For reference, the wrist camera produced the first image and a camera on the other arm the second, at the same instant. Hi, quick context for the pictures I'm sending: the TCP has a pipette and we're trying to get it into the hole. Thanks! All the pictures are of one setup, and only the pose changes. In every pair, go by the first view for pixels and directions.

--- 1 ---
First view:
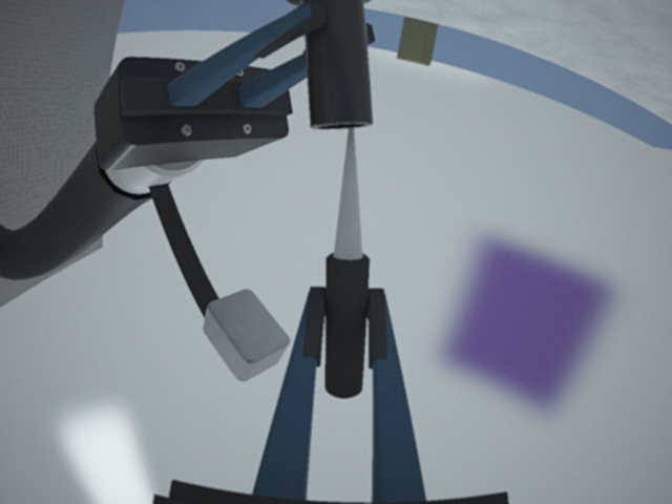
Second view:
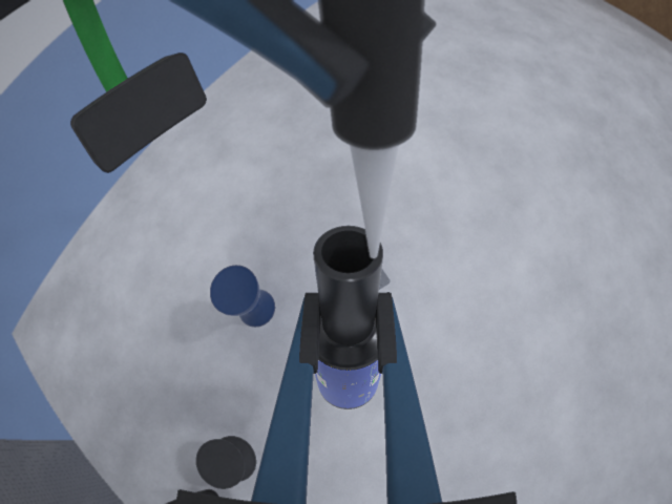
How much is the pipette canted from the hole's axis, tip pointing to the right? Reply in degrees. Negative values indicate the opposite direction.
4.7
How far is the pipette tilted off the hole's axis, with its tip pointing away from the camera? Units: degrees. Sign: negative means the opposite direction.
-0.1

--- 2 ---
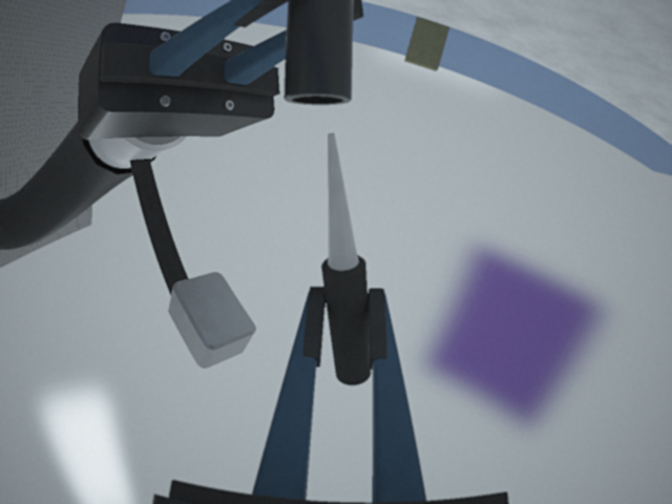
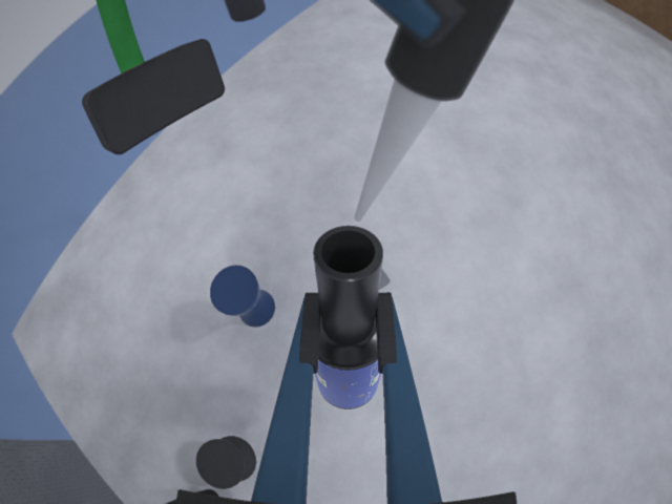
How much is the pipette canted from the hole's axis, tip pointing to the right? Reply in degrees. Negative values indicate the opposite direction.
-6.7
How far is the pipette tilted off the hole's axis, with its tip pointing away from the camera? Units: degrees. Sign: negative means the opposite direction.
-14.4

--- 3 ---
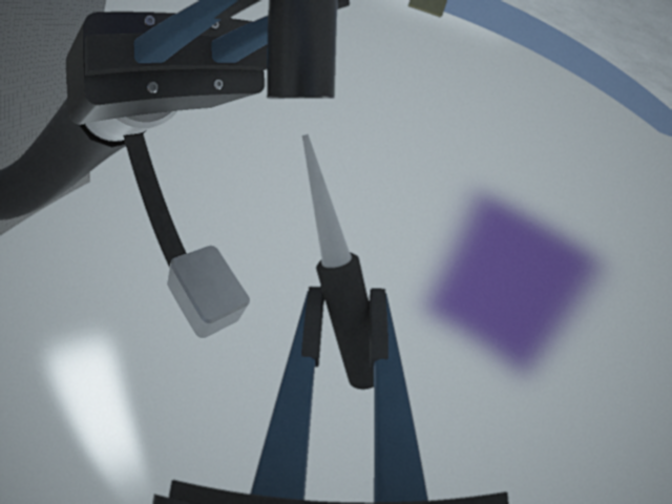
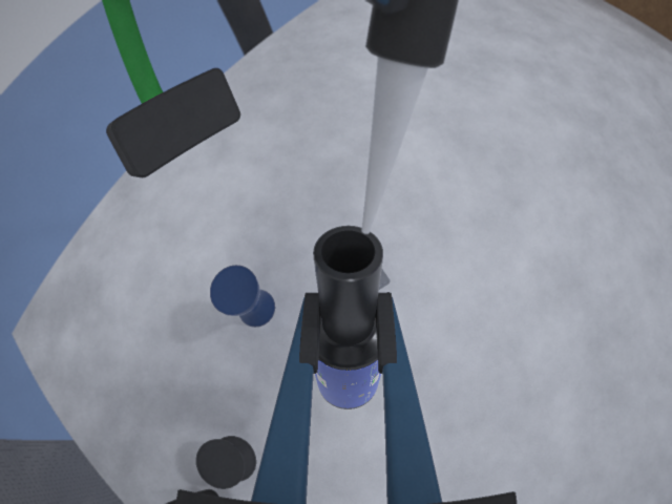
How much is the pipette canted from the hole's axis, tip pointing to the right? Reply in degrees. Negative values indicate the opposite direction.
-14.4
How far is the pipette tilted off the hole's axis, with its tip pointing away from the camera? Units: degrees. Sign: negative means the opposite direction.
1.7

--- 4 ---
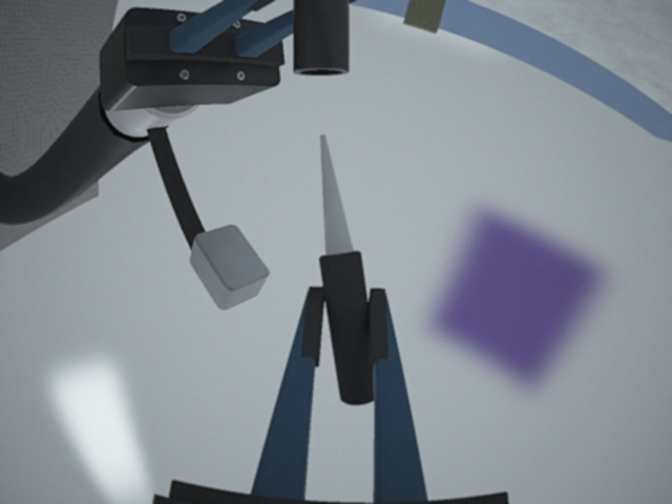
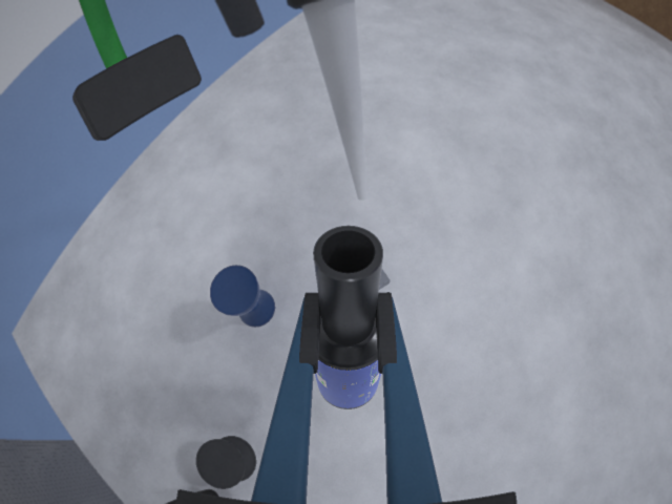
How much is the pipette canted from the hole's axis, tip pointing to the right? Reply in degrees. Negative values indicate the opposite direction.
-7.3
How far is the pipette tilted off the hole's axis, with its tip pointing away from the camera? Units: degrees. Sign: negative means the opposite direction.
18.8
